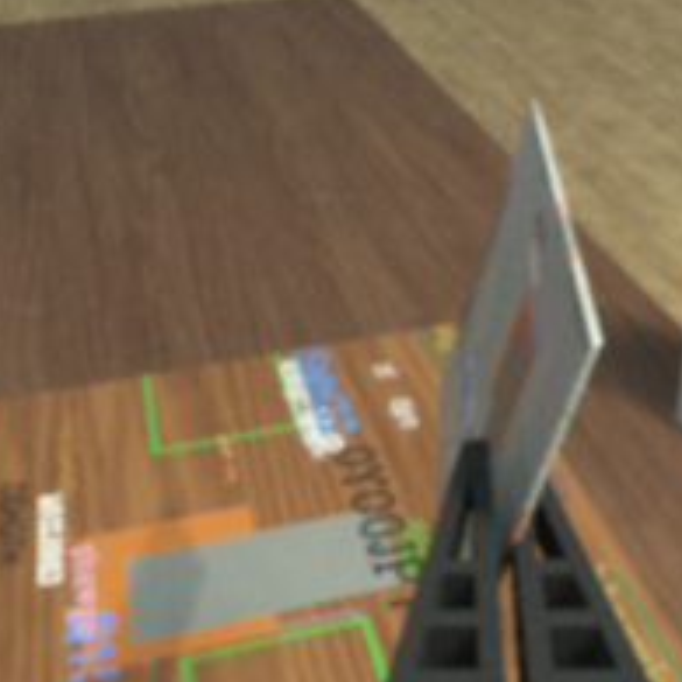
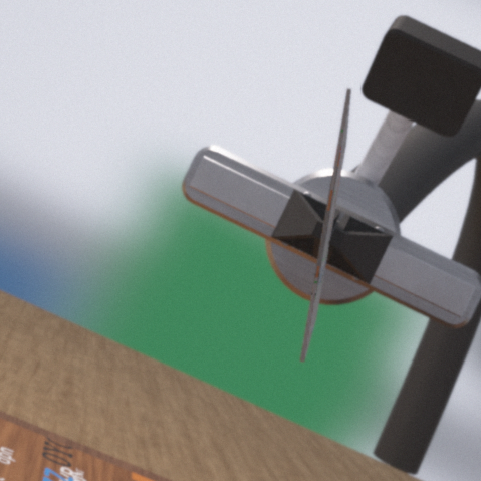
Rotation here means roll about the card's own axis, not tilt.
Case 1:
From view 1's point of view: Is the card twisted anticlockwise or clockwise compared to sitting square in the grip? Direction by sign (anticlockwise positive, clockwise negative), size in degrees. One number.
-16

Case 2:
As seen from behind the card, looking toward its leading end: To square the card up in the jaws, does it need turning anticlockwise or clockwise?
Anticlockwise

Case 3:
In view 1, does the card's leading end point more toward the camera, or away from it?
Away
